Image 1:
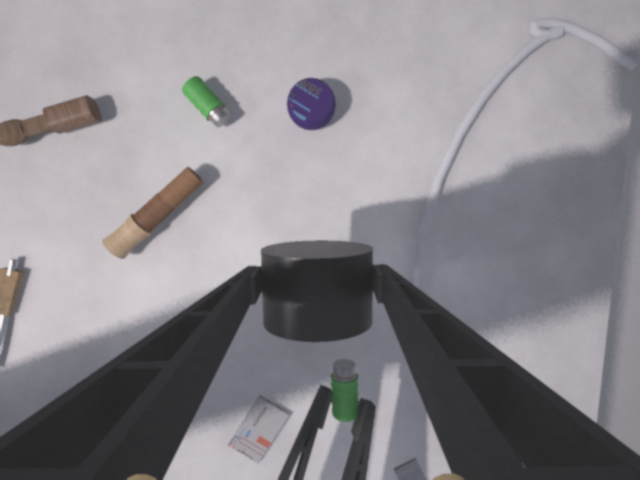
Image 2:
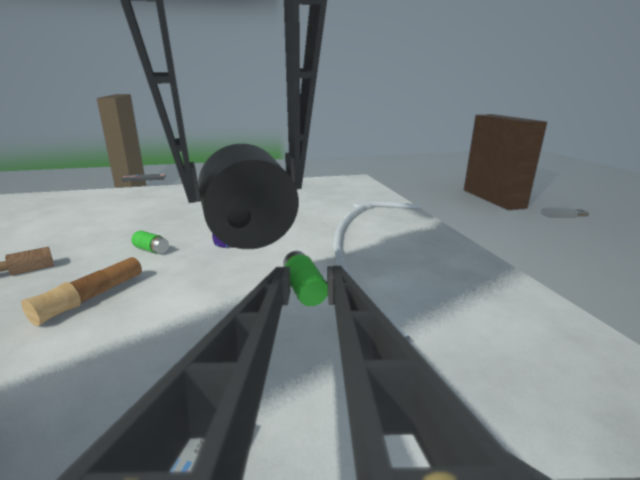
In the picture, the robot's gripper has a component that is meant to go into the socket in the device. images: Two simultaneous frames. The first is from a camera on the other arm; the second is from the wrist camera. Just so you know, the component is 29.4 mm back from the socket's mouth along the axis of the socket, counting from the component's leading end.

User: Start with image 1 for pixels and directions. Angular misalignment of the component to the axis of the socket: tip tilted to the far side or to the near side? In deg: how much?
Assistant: near side, 1°

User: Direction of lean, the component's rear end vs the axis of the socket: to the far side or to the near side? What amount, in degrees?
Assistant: far side, 1°

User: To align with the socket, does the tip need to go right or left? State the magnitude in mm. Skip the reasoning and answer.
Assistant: left, 20.1 mm

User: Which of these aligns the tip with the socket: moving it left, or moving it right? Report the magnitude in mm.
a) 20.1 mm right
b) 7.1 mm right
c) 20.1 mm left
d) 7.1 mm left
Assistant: c

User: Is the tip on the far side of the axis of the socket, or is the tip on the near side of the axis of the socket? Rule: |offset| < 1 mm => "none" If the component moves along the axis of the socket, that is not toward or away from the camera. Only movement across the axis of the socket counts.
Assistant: far side

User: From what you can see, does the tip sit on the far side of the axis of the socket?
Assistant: yes

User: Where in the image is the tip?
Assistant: [344, 363]

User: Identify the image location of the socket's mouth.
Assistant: [302, 317]

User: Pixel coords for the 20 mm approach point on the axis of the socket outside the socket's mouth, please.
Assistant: [302, 358]

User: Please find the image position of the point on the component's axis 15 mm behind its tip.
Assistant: [344, 391]

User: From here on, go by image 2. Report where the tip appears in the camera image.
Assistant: [294, 260]

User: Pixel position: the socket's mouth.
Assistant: [239, 217]

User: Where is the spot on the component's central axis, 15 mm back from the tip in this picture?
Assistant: [304, 277]

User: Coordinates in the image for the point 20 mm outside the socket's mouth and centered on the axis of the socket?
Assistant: [246, 234]

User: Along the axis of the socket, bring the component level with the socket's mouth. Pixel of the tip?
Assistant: [279, 234]

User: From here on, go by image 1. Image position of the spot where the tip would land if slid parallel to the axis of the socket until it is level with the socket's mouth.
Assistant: [344, 307]

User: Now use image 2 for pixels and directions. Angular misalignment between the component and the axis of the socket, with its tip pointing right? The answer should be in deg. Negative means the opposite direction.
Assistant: -1
